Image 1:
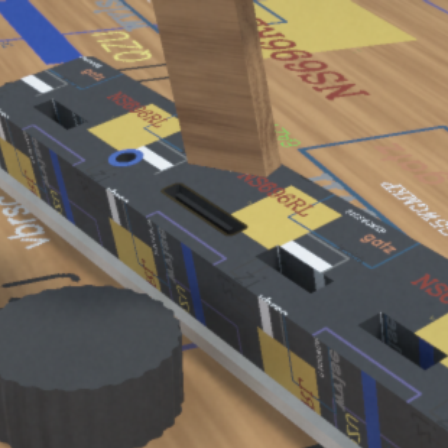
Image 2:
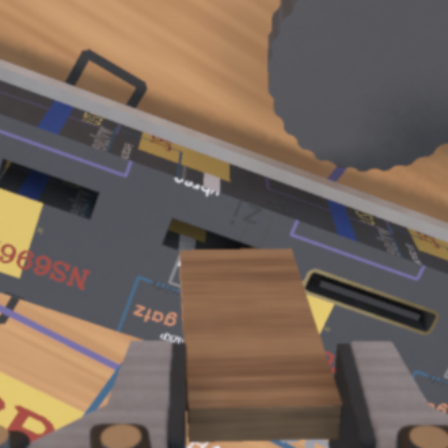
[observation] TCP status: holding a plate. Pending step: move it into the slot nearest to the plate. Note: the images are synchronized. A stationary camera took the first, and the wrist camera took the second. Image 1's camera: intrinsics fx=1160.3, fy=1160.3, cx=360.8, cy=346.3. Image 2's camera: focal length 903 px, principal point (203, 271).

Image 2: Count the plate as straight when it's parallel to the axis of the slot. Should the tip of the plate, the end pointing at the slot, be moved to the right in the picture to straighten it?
Yes

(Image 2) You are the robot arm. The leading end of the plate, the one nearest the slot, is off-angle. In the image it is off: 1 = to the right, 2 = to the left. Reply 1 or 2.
2

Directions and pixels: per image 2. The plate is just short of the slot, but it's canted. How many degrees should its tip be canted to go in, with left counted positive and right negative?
-3°

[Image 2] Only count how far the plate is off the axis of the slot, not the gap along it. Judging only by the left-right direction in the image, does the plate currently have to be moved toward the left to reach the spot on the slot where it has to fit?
Yes

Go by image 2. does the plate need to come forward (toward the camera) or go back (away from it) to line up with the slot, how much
back, 10.4 mm

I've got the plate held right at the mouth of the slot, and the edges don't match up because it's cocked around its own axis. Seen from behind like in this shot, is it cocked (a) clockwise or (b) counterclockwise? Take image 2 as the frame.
b

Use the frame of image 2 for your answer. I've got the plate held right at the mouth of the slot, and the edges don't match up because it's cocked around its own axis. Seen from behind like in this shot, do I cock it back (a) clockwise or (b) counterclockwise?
a

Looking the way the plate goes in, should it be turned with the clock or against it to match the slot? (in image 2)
With it
